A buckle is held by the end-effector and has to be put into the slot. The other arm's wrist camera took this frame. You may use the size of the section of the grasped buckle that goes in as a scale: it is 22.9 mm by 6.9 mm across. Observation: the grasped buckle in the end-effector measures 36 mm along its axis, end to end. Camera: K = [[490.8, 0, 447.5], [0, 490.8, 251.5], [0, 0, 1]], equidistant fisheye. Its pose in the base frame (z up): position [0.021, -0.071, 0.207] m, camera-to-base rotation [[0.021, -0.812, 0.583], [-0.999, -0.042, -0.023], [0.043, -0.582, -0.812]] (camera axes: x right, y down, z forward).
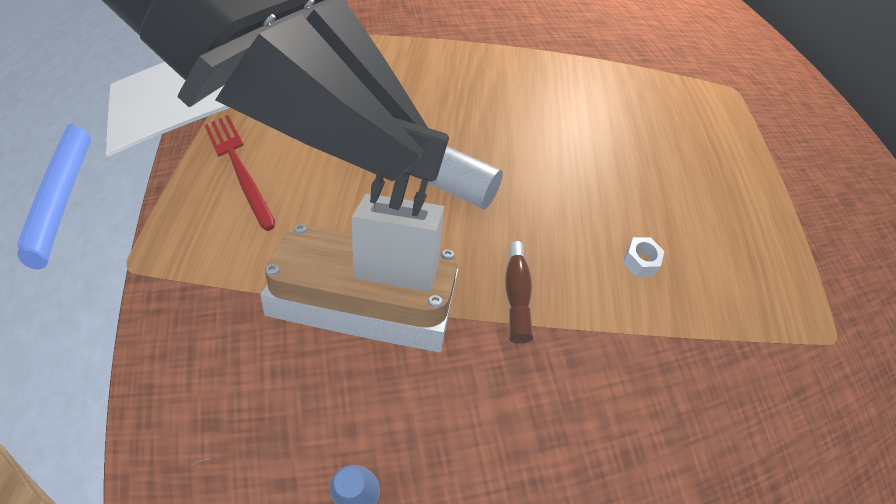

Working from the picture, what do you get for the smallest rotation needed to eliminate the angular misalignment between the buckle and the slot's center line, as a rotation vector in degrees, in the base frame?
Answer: [-10, -4, 3]

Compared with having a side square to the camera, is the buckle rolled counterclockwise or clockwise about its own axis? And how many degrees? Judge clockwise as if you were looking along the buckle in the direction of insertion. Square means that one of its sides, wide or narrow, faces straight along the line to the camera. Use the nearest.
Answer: Clockwise, 6°

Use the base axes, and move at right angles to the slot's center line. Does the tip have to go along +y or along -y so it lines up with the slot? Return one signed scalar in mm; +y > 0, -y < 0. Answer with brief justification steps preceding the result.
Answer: Move right ≈ 1.8 mm, along [0.05, -1.00, -0.07]
Move to the far side ≈ -0.5 mm, along [0.95, 0.07, -0.29]
y: 1.8 × -1.0 + -0.5 × 0.07 = -1.8 mm
Answer: -1.8

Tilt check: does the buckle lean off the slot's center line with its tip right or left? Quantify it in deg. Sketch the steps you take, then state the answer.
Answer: Tip at (395, 205)
30 mm back along its center line: (412, 140)
If it were straight, that would be at (398, 140)
The difference has a component of 14.2 px right
At about 2.56 px/mm, that's 14.2 / 2.56 = 5.5 mm
Its back end leans asin(5.5 / 30) = 11° that way, so its tip points left
Answer: Left, 11°

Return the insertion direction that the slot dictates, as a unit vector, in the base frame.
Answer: [-0.29, 0.05, -0.96]

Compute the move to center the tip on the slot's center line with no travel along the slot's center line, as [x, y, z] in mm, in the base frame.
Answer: [-0.4, -1.8, 0.0]

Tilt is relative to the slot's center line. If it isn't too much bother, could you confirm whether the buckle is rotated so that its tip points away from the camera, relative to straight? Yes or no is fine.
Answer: No
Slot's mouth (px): (399, 211)
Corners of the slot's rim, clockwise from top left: (374, 202), (428, 210), (424, 220), (369, 211)
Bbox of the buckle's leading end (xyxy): [369, 195, 420, 216]
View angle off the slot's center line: 57°
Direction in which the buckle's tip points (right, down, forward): [-0.27, 0.81, 0.52]
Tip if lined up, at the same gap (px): (399, 206)
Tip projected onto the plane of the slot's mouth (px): (395, 210)
